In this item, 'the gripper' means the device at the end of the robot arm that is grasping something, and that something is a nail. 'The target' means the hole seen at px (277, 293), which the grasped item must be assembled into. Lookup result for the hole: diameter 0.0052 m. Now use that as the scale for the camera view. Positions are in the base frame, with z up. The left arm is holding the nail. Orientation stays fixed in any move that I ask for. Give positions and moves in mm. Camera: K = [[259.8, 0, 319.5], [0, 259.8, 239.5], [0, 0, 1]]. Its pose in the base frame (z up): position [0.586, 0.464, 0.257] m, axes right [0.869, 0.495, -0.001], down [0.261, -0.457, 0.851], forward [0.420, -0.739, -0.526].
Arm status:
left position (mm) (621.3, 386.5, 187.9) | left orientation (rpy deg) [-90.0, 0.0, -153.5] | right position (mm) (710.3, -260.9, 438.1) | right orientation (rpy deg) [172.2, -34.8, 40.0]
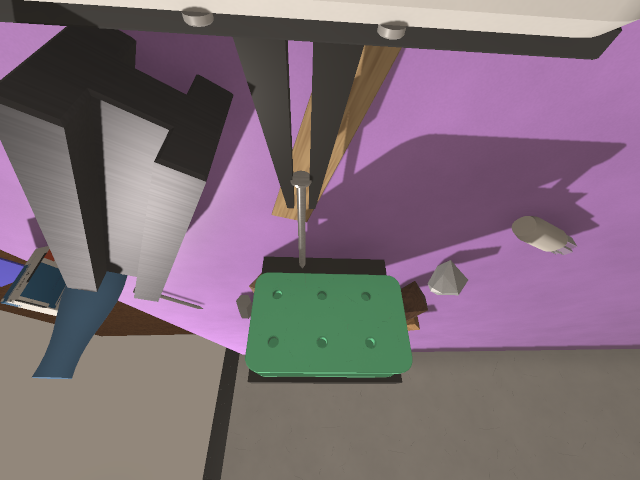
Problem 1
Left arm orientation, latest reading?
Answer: [-90.0, 0.0, -153.5]
